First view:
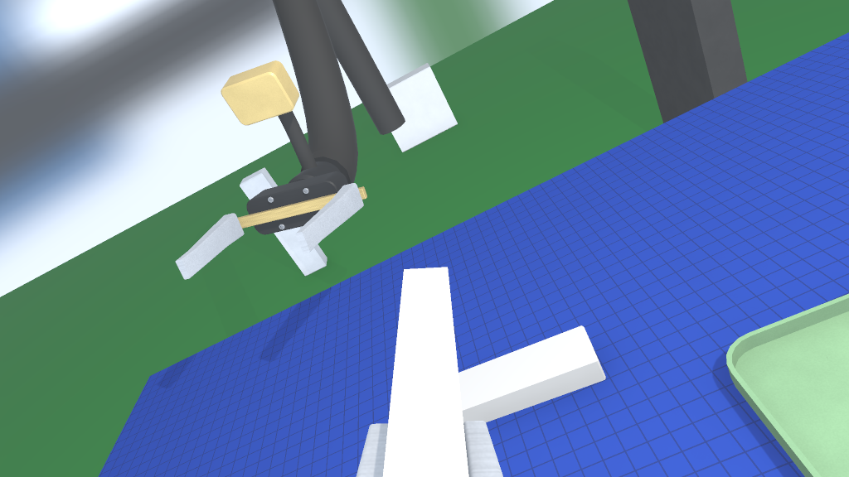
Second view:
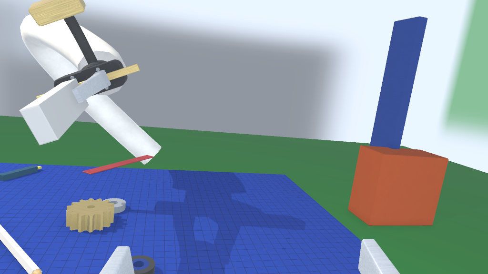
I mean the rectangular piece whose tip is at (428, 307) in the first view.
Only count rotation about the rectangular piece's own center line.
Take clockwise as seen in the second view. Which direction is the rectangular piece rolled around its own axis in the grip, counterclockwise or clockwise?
Clockwise
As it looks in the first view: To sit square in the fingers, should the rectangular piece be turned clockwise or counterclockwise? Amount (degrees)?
Clockwise, 2°
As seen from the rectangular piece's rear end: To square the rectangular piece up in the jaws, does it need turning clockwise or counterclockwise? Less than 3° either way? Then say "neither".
neither
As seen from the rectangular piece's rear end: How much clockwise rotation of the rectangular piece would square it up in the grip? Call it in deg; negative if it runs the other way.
+2
